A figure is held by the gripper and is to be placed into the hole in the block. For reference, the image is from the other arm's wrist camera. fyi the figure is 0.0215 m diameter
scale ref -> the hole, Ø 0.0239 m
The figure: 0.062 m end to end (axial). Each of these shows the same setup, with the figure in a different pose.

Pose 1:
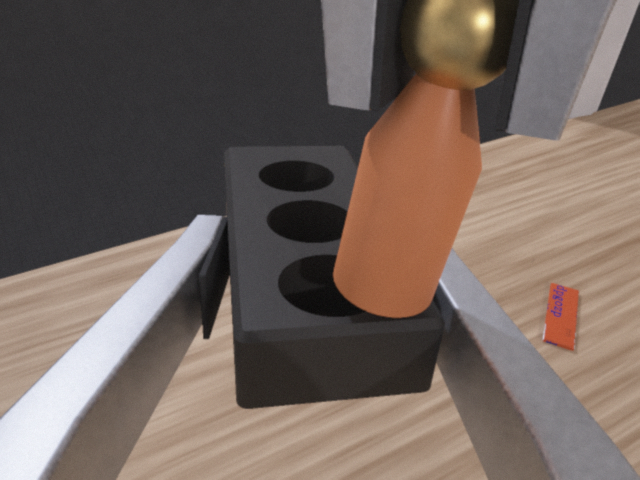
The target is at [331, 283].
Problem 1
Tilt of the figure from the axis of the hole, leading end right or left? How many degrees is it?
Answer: 7 degrees left
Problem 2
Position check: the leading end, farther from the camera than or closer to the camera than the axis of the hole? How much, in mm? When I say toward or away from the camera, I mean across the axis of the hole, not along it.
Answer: 4 mm closer
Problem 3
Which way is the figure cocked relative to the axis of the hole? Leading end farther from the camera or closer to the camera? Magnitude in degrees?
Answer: 3 degrees farther
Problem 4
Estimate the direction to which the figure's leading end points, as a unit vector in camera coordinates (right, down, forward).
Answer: [-0.17, 0.81, 0.56]
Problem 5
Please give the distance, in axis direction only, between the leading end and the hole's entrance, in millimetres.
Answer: 4

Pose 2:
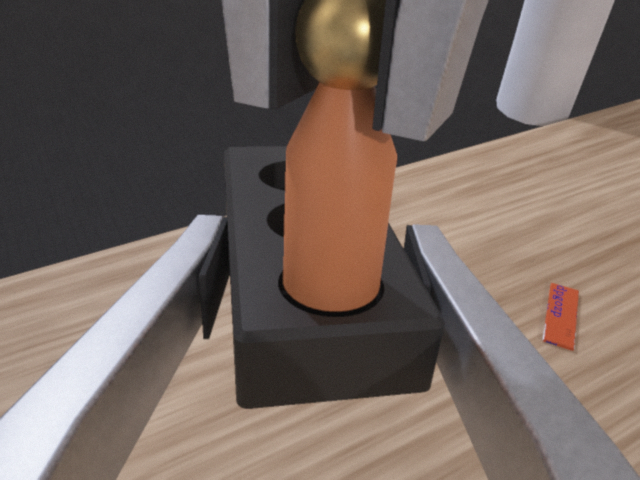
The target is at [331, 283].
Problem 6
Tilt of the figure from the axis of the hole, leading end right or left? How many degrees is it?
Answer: 0 degrees
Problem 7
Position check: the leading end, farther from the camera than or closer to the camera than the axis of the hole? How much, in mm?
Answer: 0 mm
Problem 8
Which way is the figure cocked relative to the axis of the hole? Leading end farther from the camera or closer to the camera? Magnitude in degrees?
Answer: 0 degrees
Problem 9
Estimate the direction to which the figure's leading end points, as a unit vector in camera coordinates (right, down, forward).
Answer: [-0.05, 0.86, 0.51]
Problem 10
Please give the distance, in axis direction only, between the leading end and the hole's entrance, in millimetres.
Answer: 0

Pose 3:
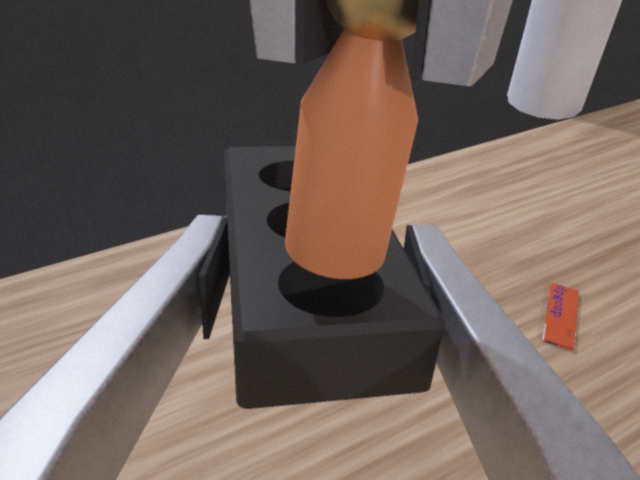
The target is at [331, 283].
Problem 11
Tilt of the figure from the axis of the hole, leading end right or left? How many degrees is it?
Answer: 4 degrees left
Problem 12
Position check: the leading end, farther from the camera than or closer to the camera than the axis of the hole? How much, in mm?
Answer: 1 mm closer
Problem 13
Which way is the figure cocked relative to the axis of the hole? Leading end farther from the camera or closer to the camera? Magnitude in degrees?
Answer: 2 degrees farther
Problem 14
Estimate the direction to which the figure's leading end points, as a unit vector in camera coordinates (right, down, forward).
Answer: [-0.13, 0.83, 0.54]
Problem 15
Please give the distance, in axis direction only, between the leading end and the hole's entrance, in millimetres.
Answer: 9

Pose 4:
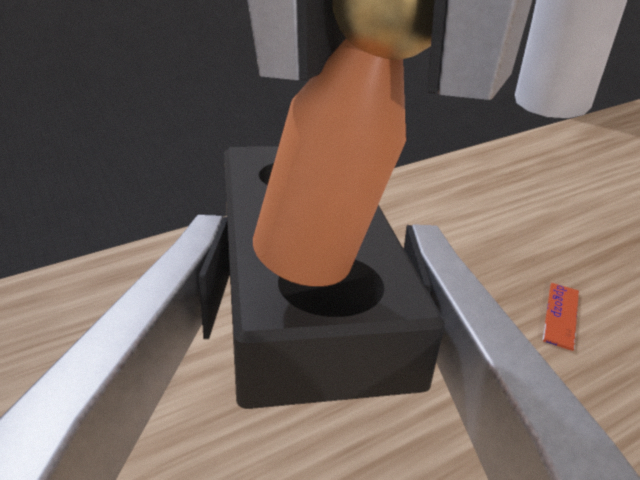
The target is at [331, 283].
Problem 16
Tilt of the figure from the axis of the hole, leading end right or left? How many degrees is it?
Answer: 14 degrees left
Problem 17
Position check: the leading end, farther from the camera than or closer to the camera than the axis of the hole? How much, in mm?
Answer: 2 mm closer
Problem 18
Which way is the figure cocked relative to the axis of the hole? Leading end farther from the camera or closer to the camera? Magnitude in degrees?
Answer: 5 degrees farther
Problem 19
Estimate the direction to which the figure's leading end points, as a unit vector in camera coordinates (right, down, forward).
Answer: [-0.29, 0.77, 0.57]
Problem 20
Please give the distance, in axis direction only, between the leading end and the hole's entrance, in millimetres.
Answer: 9

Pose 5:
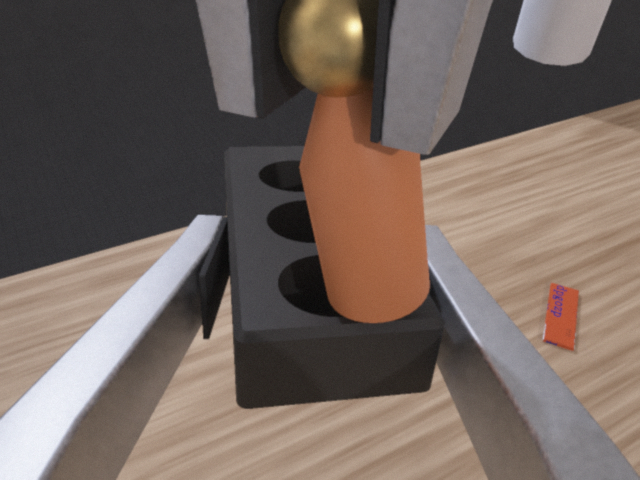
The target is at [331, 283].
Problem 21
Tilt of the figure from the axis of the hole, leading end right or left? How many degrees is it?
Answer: 12 degrees right
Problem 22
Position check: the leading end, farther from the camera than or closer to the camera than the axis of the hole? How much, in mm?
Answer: 5 mm closer
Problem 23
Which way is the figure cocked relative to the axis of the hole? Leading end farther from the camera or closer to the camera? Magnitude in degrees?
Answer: 6 degrees farther
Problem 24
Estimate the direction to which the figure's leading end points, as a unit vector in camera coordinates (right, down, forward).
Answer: [0.17, 0.80, 0.58]
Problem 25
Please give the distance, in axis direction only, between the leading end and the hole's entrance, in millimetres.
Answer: 3

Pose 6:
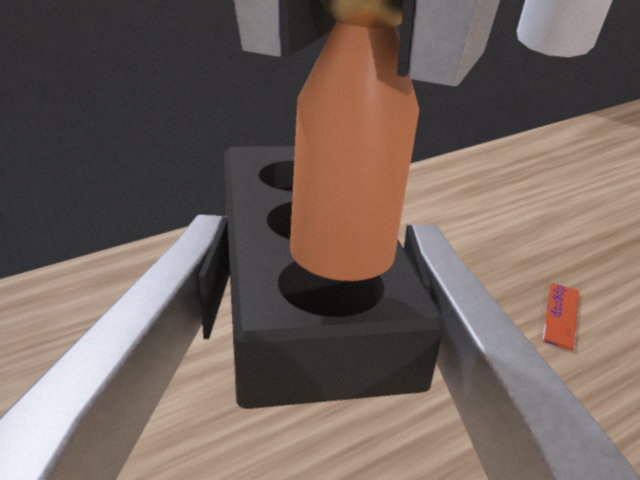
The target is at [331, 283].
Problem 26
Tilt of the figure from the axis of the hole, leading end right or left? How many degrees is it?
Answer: 1 degree left
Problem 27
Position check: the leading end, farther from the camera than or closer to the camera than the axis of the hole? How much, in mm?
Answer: 4 mm closer
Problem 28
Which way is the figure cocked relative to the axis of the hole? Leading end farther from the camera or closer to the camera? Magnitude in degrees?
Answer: 1 degree closer
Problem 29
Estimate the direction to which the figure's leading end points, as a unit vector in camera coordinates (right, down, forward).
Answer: [-0.07, 0.86, 0.50]
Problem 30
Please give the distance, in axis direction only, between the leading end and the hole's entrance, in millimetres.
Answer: 11
